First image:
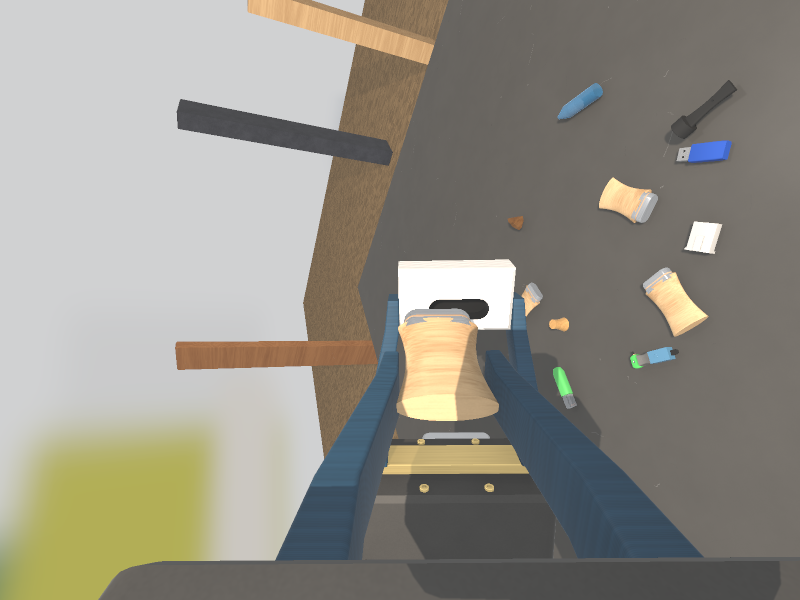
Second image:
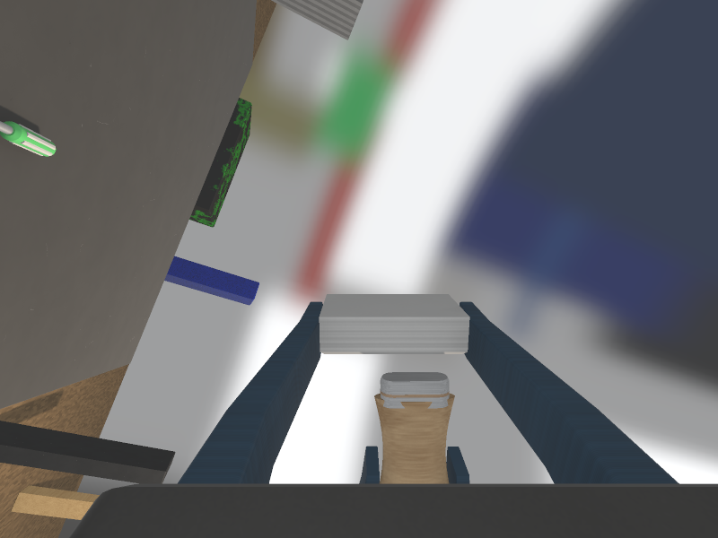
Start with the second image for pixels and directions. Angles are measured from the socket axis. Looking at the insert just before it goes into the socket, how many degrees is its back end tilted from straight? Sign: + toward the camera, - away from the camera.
+6°
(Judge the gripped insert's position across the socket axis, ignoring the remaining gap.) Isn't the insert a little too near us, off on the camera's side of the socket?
No
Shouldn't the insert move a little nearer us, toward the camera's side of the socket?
Yes
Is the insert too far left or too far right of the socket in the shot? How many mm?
Right, 12 mm
